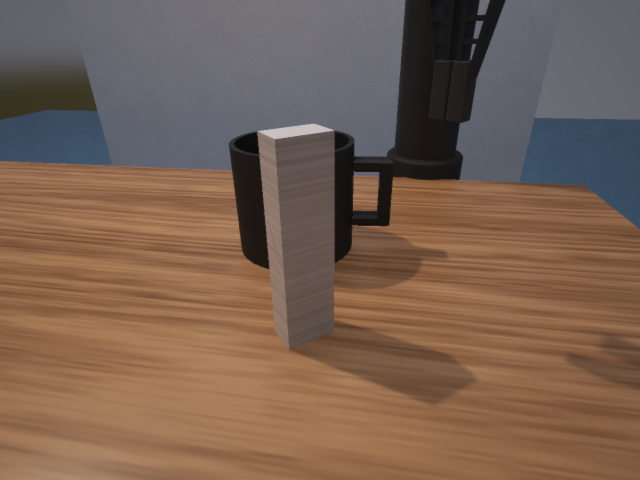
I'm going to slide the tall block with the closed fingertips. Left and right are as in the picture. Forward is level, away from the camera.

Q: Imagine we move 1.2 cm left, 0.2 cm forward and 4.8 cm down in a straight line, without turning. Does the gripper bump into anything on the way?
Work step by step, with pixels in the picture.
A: Path of the gripper's tip: [448, 119] to [410, 218]
Height above the table: 11.2 cm to 6.4 cm
Nothing is in the way.
Answer: No.
